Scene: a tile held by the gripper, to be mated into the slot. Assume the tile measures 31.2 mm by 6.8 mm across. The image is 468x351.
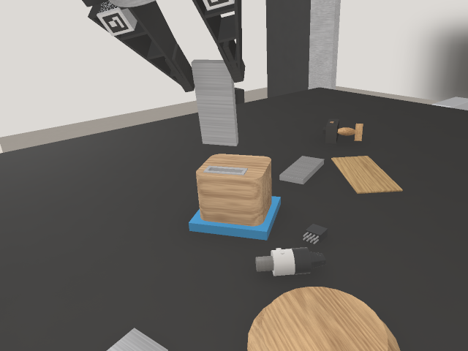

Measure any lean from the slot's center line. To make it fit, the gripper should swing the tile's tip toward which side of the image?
Left
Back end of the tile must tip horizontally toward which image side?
Right
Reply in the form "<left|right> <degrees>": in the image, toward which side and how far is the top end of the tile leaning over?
left 2
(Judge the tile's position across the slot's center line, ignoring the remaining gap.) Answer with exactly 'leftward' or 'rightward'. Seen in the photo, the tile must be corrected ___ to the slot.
rightward
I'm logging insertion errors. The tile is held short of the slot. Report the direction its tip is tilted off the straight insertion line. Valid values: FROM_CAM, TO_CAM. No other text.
FROM_CAM
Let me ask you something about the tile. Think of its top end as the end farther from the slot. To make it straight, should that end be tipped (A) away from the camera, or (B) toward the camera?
A
